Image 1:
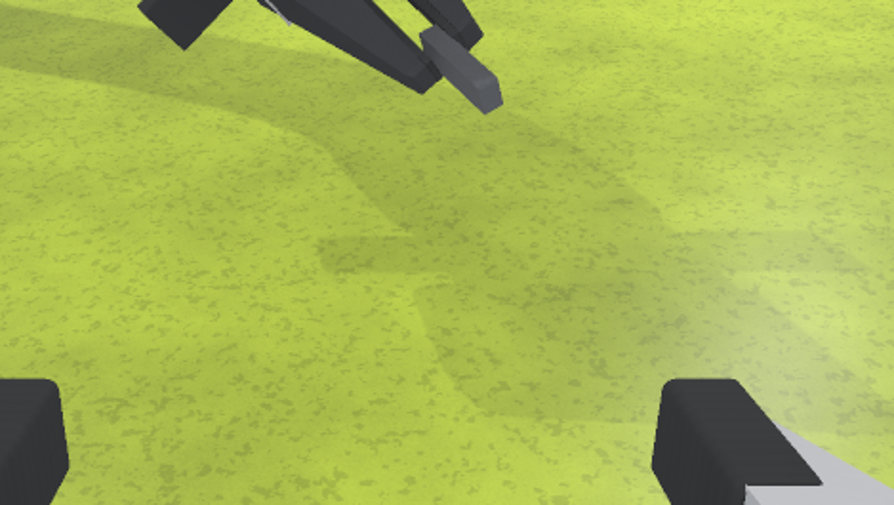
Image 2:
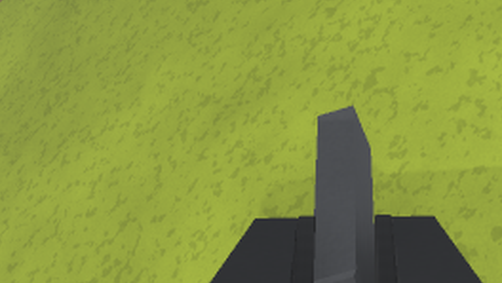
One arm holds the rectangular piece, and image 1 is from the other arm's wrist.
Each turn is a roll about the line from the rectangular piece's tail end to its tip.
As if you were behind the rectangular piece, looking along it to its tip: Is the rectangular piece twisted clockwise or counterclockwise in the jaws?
counterclockwise

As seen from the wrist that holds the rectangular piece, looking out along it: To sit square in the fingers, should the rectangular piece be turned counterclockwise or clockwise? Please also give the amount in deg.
clockwise, 19°

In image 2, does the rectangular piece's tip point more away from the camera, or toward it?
away
